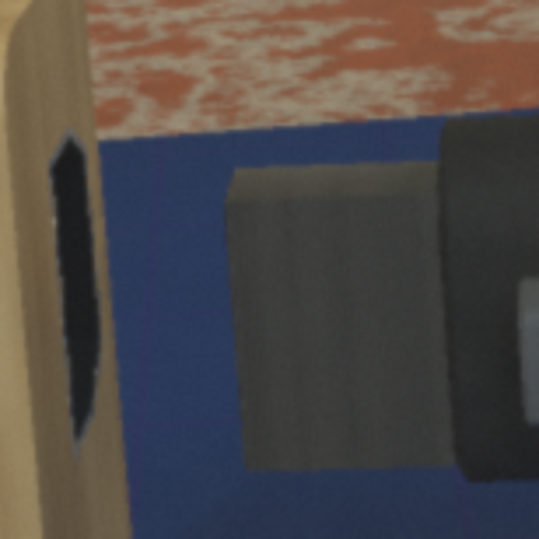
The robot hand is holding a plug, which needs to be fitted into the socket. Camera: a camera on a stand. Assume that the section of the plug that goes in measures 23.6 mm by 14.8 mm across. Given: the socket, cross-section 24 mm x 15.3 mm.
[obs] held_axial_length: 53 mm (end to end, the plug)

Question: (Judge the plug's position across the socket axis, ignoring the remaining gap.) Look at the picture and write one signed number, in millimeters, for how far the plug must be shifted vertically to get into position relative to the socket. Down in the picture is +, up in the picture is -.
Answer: -2.8 mm

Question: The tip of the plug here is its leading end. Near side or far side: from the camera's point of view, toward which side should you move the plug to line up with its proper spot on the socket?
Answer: Near side

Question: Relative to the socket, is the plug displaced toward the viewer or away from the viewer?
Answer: Away from the viewer
